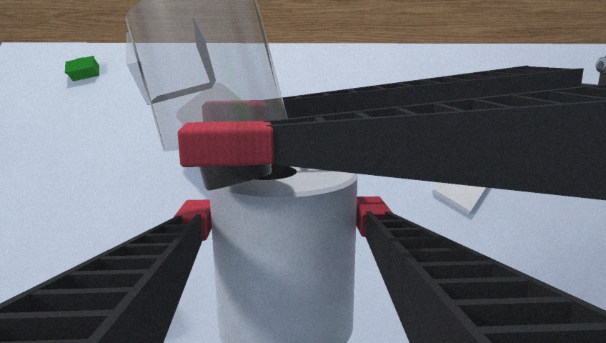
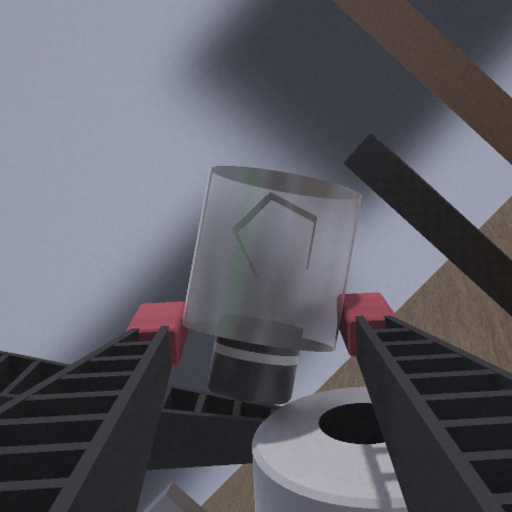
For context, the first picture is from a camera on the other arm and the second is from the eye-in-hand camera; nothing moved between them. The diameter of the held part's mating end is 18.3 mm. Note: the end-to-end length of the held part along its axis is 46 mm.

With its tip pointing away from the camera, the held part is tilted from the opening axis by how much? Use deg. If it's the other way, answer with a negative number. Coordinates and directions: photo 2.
-14.2

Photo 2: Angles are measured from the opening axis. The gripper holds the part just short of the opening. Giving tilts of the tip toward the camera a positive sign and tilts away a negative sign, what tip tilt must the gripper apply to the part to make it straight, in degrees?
-14.2°

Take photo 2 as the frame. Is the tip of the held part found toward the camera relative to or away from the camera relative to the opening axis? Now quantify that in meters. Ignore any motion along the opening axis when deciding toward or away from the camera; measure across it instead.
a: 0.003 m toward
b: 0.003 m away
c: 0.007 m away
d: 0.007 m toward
c

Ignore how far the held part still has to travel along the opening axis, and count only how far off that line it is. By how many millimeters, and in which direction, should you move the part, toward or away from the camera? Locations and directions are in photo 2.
7 mm toward the camera
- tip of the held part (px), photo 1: (239, 181)
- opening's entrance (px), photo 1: (267, 171)
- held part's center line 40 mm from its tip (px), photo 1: (198, 32)
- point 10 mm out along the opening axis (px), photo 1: (267, 141)
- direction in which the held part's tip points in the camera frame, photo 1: [0.25, 0.96, 0.07]
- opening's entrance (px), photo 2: (363, 422)
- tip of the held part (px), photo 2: (248, 394)
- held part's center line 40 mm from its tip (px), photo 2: (281, 210)
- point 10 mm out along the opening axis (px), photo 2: (363, 376)
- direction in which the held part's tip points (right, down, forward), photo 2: [-0.17, 0.98, -0.04]
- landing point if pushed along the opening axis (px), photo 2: (249, 411)
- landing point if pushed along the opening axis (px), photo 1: (240, 195)
